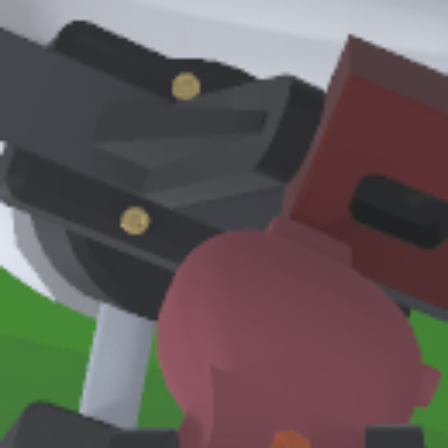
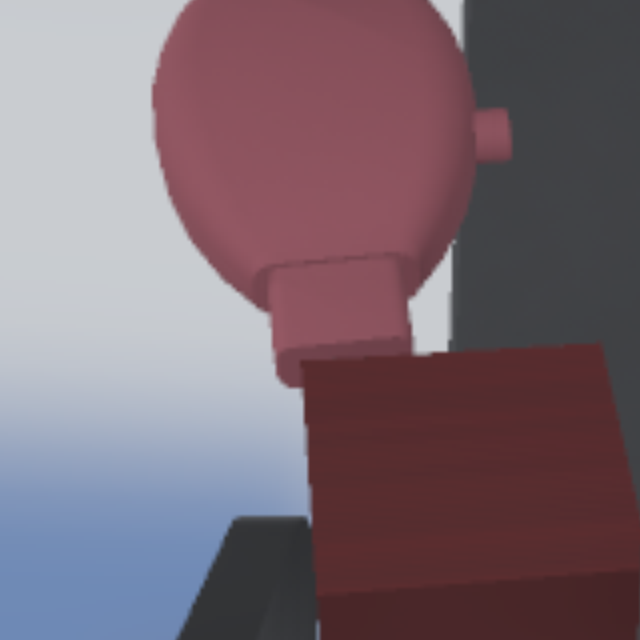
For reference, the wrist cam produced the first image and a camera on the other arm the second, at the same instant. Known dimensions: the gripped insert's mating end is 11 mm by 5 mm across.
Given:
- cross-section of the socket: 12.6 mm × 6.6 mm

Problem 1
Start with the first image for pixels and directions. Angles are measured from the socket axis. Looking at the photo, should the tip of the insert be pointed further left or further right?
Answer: It should be pointed further left.

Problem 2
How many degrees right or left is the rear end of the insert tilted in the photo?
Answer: 1.6° left.

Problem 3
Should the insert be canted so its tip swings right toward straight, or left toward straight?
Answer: Left

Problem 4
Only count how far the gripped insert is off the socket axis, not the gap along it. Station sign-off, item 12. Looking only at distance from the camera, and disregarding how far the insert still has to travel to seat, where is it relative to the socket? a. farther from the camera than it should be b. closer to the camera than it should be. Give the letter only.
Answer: a

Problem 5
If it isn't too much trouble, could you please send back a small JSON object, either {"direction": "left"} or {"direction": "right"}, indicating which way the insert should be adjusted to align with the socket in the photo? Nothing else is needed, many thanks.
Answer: {"direction": "right"}

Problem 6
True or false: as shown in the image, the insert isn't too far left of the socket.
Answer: False

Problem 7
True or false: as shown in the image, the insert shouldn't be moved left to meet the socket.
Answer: True
